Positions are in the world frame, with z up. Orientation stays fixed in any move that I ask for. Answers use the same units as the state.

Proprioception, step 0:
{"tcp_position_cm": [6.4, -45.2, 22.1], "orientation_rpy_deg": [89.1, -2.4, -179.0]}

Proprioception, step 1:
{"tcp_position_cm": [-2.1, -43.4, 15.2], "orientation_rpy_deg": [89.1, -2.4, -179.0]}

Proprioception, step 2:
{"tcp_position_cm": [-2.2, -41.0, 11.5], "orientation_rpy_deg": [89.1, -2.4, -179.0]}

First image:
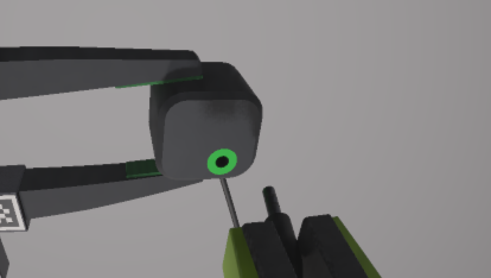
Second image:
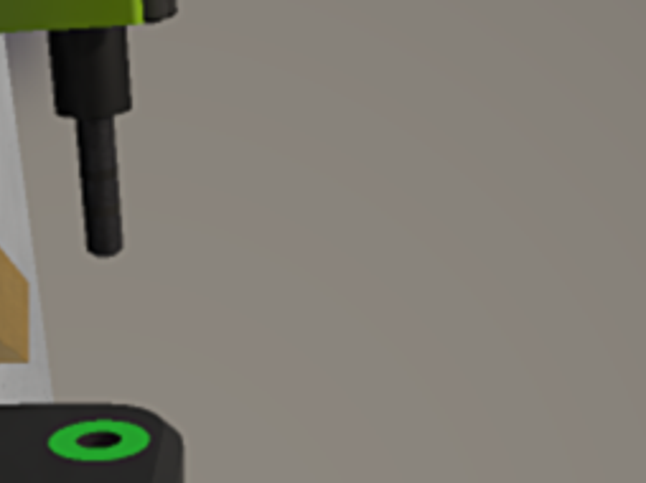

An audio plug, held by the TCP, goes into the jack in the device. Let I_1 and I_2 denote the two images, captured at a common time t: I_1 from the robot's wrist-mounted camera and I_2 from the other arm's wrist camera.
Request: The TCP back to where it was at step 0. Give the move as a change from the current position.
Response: [8.6, -4.2, 10.6]

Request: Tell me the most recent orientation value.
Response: [89.1, -2.4, -179.0]

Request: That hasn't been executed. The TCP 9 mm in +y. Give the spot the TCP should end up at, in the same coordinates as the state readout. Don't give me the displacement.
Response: [-2.2, -40.1, 11.5]
